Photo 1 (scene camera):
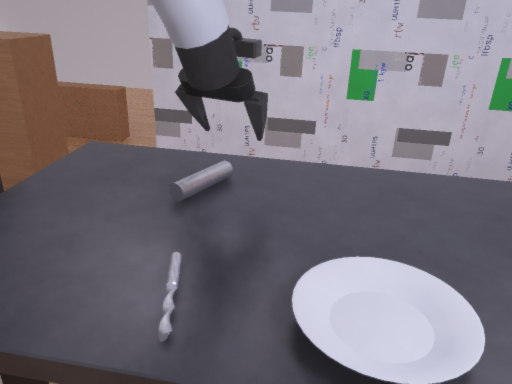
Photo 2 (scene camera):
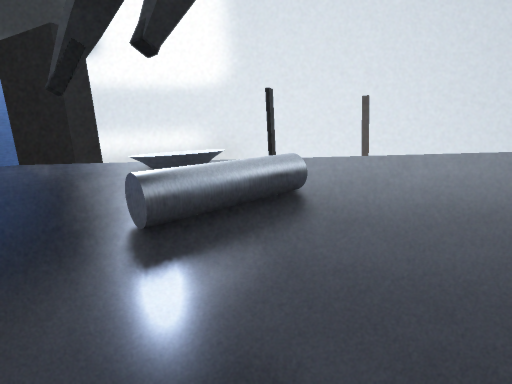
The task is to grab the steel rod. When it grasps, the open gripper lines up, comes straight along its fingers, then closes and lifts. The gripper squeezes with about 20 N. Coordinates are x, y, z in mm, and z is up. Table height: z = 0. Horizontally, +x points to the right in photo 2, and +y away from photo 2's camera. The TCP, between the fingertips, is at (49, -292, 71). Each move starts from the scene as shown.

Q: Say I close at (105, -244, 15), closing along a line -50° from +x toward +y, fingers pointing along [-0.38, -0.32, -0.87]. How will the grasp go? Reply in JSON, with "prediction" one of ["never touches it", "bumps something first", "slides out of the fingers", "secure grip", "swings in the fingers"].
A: {"prediction": "secure grip"}

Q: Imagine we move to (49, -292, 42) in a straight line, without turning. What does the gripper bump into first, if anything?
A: Nothing

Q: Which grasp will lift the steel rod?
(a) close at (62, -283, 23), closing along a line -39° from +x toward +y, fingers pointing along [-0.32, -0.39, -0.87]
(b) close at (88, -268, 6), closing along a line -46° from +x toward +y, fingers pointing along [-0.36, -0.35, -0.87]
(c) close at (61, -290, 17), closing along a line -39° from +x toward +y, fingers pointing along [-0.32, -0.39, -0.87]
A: (b)

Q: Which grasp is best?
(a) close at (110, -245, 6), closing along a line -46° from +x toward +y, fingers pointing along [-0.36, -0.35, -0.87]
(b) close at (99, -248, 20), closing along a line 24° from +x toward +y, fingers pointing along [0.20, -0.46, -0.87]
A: (a)

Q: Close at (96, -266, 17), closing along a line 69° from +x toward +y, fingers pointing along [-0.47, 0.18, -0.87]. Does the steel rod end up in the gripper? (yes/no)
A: no
